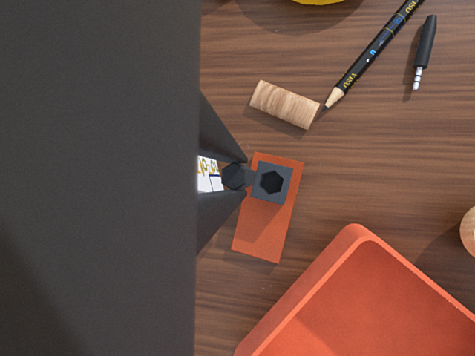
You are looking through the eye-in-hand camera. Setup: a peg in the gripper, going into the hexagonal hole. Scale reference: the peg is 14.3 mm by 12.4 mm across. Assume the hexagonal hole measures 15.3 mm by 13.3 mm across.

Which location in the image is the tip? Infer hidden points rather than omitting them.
(244, 177)
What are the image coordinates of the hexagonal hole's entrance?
(271, 182)
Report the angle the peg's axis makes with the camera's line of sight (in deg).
10
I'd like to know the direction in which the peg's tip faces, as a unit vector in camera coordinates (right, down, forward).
[0.20, 0.01, 0.98]
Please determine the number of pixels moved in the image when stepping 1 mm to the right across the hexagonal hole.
1.7
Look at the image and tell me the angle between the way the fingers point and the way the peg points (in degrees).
0
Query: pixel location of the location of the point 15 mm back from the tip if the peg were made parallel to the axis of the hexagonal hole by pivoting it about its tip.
(239, 176)
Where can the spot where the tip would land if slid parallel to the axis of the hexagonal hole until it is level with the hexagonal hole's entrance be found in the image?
(245, 177)
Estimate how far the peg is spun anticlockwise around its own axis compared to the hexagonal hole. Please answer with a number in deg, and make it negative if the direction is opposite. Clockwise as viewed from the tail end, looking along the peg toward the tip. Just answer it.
13
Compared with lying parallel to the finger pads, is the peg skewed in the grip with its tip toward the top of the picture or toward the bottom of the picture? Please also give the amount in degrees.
0°
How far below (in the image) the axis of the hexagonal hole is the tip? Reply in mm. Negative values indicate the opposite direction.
-3.2
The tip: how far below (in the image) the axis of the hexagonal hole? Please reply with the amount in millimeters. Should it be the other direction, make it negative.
-3.2
